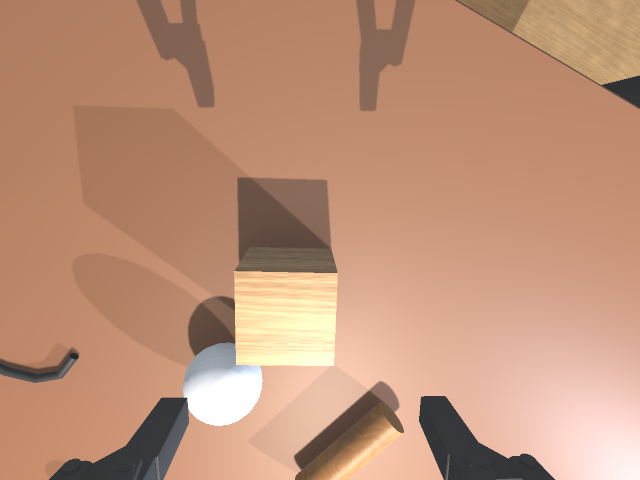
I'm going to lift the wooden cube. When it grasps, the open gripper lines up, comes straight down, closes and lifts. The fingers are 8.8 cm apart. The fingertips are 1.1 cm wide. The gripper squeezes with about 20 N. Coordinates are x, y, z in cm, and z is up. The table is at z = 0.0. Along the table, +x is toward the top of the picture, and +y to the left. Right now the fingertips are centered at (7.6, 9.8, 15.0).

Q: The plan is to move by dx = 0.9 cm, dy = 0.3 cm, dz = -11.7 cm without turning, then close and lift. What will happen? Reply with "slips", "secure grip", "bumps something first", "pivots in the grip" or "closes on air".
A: secure grip

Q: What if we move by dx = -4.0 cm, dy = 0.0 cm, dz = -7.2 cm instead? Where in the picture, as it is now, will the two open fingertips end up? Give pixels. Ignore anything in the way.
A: (232, 387) and (380, 386)

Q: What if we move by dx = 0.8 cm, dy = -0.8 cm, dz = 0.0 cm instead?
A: (209, 391) and (442, 390)
